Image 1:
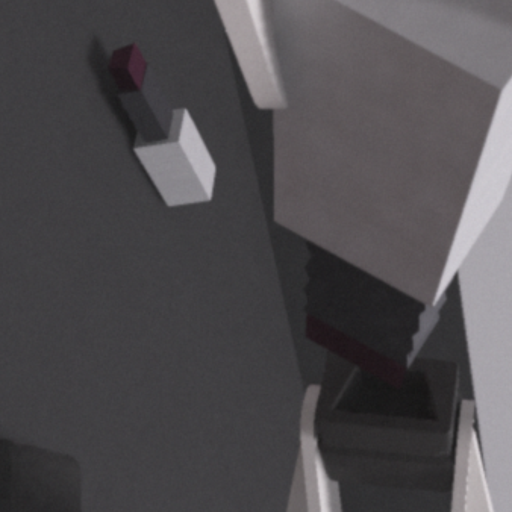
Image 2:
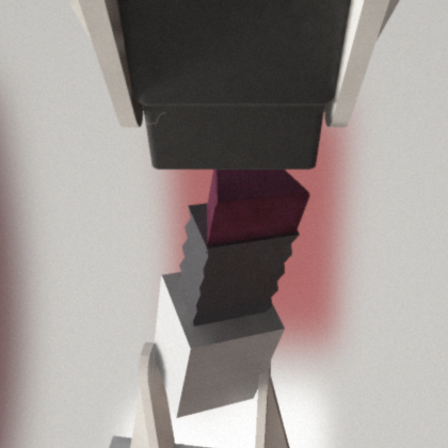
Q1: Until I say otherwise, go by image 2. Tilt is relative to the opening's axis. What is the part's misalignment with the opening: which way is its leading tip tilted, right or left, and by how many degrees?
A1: Right, 10 degrees

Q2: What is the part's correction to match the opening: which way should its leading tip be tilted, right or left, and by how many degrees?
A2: Left, 10 degrees

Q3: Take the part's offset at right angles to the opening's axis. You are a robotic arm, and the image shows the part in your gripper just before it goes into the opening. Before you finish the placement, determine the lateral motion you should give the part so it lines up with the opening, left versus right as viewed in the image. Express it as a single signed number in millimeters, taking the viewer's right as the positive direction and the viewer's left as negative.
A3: -4.8 mm

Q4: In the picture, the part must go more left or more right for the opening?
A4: More left

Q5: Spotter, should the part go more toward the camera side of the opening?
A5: Yes
